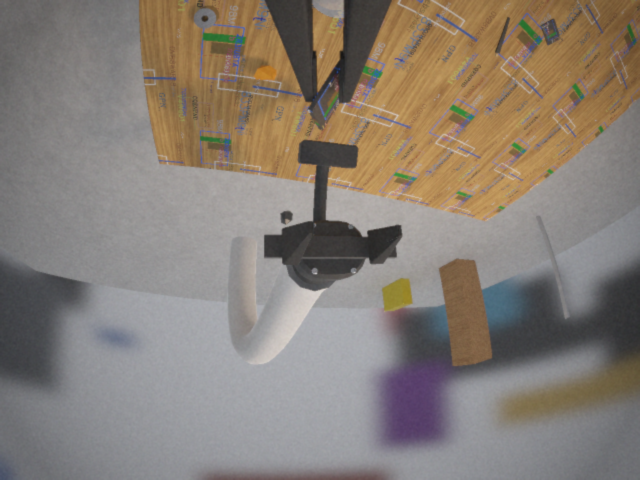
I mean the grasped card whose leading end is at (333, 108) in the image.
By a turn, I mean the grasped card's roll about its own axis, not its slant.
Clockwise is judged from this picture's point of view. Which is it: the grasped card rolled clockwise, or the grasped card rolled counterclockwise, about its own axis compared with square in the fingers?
clockwise

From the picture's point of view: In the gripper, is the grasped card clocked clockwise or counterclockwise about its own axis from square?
clockwise

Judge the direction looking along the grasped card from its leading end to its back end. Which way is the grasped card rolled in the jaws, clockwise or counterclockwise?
counterclockwise

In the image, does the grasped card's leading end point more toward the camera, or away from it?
away
